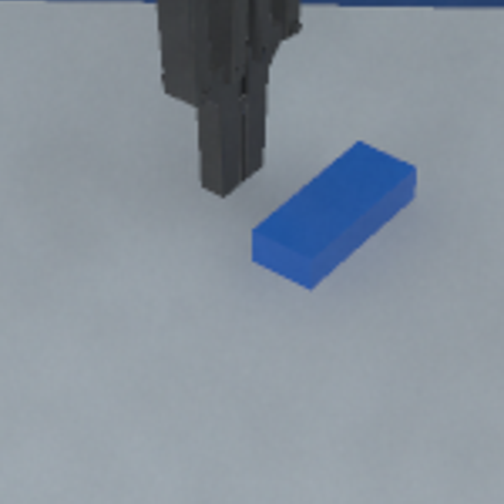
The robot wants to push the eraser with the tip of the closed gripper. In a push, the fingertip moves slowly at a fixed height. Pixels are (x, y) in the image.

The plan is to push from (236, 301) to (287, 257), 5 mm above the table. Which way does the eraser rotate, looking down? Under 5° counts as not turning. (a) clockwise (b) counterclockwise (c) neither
c
